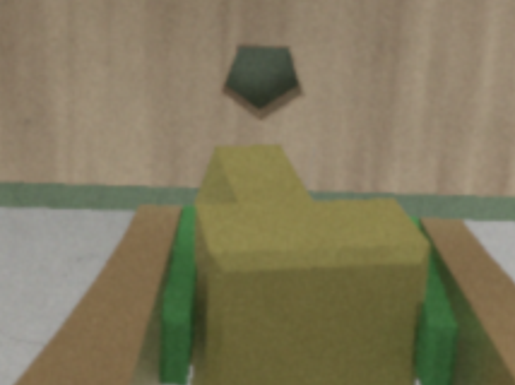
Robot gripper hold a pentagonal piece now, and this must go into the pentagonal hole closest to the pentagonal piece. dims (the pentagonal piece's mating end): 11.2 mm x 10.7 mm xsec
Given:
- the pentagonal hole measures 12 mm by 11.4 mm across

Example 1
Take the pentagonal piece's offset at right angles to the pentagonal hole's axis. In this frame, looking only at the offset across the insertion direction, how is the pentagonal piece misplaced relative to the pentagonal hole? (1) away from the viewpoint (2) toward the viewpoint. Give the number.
2

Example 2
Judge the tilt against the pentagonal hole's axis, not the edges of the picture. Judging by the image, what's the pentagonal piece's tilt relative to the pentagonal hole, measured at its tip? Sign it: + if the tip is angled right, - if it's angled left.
-8°

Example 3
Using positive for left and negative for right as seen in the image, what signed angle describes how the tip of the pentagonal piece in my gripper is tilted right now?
8°

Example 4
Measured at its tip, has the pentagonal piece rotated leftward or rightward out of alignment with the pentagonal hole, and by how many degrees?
Leftward, 8°

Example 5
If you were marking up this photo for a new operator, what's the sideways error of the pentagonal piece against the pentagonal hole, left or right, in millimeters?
Left, 3 mm
